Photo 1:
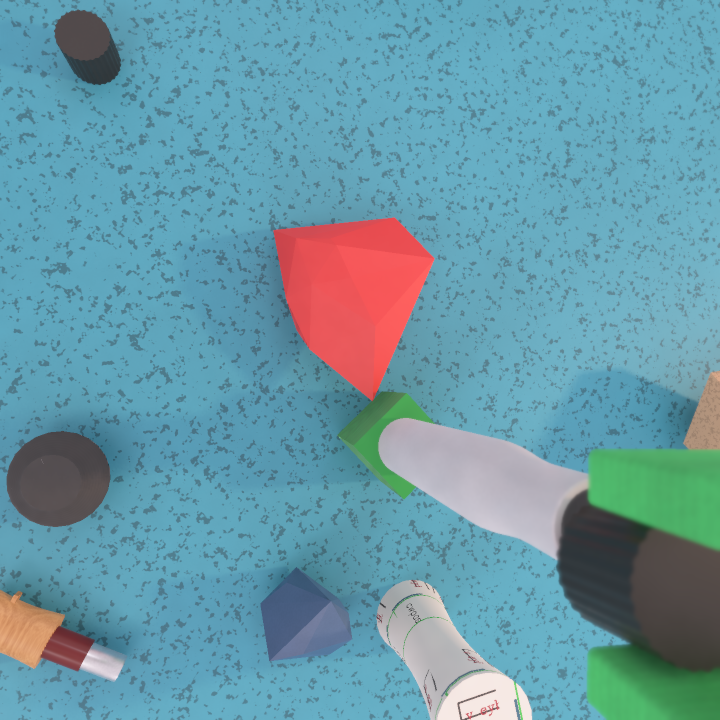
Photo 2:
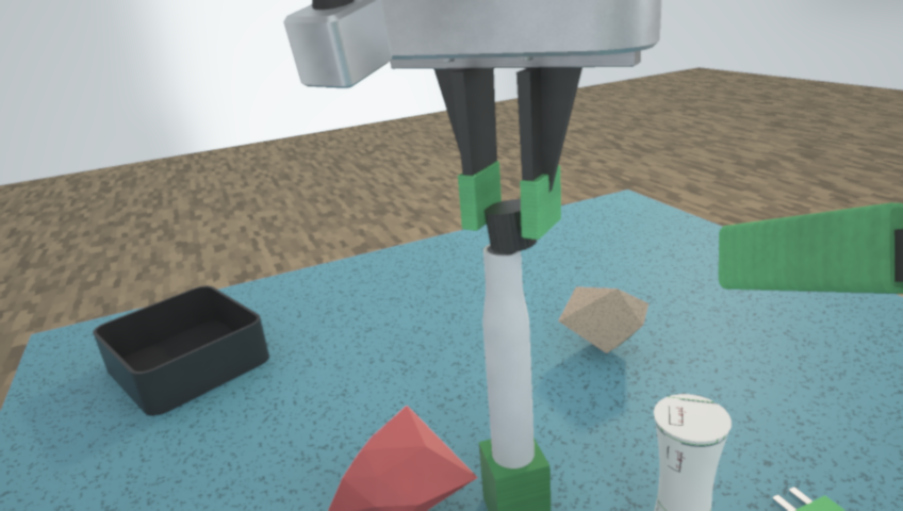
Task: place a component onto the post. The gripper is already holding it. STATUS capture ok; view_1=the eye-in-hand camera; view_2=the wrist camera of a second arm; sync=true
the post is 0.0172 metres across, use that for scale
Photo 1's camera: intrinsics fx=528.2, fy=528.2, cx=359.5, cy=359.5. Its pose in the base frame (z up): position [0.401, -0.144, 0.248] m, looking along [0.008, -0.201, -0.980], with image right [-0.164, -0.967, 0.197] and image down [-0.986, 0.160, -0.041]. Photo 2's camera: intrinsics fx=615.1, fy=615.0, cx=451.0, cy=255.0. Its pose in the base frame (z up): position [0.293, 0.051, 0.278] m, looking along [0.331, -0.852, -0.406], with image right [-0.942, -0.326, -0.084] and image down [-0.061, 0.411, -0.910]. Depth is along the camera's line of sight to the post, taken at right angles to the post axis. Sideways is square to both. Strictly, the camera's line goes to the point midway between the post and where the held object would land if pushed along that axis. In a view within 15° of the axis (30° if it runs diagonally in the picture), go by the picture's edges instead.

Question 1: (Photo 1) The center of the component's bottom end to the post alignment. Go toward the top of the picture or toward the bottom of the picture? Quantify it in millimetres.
4.5 mm up

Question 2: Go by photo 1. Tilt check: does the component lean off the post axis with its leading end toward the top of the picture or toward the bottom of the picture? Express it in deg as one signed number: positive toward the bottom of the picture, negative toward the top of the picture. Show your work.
Leading end at x=612, y=562
10 mm back along its center line: x=654, y=576
If it were straight, that would be at x=654, y=584
The difference has a component of 7.4 px toward the top of the picture
At about 6.54 px/mm, that's 7.4 / 6.54 = 1.1 mm
Its tail end leans asin(1.1 / 10) = 6° that way, so its leading end points toward the bottom of the picture
Final answer: 6
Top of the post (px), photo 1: x=596, y=526
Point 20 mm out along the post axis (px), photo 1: x=686, y=565
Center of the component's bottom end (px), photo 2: x=513, y=244
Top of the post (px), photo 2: x=501, y=248
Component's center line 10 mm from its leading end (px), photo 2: x=510, y=223
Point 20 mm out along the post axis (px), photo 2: x=499, y=207
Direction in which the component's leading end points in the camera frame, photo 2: [0.19, 0.92, 0.34]
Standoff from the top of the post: 2.4 mm
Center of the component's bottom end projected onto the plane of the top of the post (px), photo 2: x=514, y=249
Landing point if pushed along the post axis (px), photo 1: x=603, y=558

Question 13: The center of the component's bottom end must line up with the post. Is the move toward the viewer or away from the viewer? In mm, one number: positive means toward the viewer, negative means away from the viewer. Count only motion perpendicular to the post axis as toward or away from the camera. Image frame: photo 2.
-1.3

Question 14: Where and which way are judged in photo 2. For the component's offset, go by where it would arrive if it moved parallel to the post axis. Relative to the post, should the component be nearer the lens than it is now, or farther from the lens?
Farther

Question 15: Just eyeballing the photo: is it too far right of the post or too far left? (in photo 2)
It's too far right.
